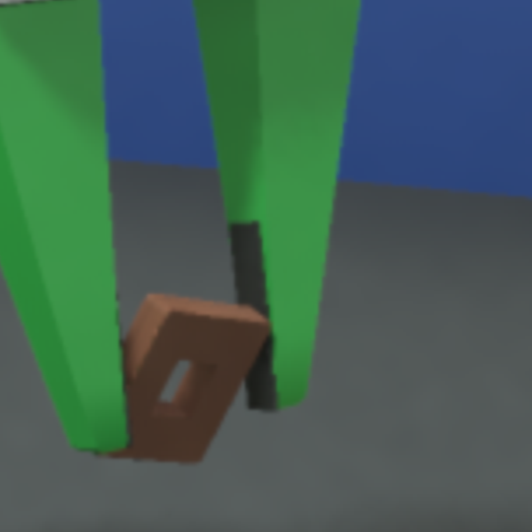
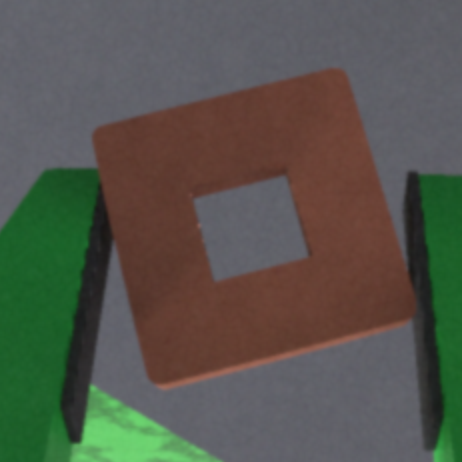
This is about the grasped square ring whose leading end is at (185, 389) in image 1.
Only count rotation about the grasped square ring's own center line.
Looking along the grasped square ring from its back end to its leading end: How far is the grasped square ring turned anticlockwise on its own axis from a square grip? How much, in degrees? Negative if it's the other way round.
16
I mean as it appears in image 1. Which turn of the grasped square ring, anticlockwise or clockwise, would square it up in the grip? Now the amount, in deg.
16° anticlockwise
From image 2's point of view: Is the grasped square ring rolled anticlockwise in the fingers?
yes
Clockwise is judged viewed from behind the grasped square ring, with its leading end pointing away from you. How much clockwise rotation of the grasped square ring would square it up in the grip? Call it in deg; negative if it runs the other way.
16
